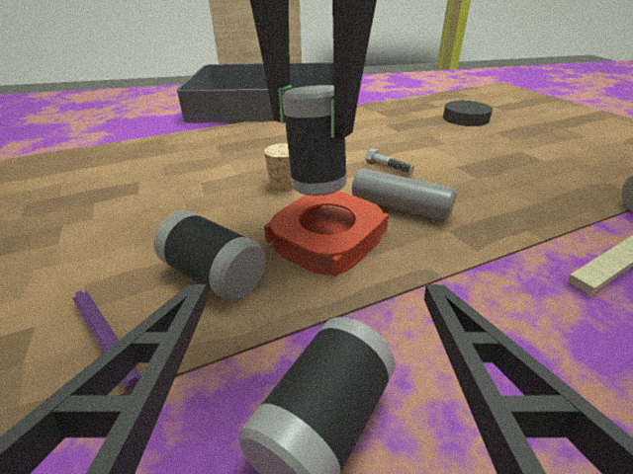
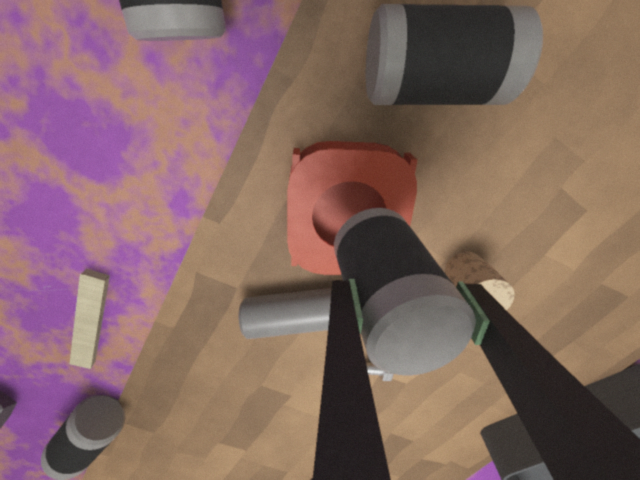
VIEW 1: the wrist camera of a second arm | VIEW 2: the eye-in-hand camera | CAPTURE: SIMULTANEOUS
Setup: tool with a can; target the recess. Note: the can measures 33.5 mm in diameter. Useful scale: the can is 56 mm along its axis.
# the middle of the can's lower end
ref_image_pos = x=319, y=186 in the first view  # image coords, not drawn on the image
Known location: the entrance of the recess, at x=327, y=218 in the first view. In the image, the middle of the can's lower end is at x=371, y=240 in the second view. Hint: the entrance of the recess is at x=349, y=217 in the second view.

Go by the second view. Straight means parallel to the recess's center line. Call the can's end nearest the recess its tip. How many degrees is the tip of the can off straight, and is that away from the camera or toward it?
5°, toward the camera
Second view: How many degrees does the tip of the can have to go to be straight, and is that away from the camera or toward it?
5°, away from the camera
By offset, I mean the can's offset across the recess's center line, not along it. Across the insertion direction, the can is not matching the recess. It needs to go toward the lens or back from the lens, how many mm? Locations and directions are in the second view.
Toward the lens, 4 mm.
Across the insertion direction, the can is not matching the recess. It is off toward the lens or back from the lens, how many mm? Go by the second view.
Back from the lens, 4 mm.
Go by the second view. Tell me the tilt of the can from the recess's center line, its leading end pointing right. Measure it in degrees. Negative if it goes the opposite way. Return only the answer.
-5
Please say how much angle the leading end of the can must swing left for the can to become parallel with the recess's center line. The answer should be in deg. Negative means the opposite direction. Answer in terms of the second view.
-5
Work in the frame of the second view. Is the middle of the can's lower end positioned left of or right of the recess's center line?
right
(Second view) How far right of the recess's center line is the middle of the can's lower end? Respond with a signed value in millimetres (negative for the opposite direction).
6
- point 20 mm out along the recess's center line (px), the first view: x=327, y=190
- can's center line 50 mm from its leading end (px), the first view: x=313, y=101
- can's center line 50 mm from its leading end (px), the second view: x=415, y=327
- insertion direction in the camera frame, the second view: [-0.04, -0.49, 0.87]
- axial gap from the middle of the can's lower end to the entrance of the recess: 20 mm
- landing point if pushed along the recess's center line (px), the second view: x=364, y=220
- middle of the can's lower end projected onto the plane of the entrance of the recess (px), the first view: x=319, y=213
